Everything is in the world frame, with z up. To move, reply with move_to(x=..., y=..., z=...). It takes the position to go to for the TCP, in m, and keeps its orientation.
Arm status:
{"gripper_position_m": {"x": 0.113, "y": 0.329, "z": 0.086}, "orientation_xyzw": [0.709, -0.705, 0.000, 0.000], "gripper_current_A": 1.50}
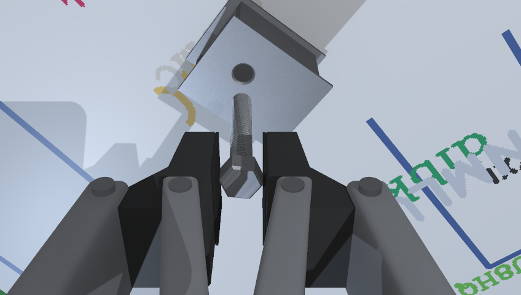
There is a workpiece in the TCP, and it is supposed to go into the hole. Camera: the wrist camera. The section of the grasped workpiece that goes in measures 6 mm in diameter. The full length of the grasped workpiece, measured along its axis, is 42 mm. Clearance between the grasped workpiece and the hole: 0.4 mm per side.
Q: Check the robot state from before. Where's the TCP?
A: {"x": 0.113, "y": 0.329, "z": 0.086}
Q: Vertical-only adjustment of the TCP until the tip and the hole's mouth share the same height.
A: move_to(x=0.113, y=0.329, z=0.065)
